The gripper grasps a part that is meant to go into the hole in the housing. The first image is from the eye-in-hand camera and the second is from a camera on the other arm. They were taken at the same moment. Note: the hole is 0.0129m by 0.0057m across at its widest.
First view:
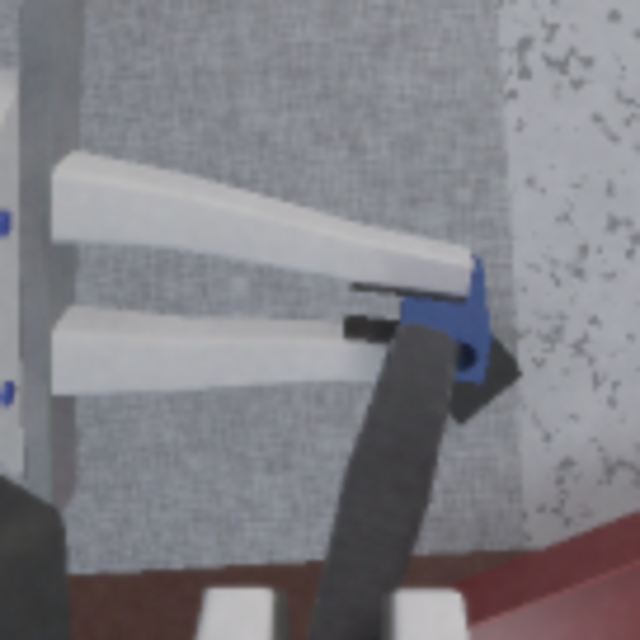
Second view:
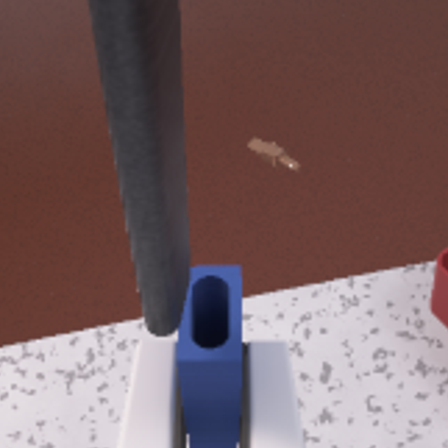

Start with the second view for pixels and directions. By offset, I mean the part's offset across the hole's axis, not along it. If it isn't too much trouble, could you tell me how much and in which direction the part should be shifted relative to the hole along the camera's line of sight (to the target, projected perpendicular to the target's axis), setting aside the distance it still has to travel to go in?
2.6 mm away from the camera
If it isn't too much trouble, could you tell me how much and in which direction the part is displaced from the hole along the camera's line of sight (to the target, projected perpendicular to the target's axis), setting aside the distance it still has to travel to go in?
2.6 mm toward the camera
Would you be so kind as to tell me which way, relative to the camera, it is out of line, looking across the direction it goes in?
Toward the camera
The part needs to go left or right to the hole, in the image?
Right
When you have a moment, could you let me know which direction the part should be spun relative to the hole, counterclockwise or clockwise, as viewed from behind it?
Counterclockwise
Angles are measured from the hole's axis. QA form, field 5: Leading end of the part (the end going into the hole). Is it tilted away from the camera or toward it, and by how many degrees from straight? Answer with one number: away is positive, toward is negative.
5.2°
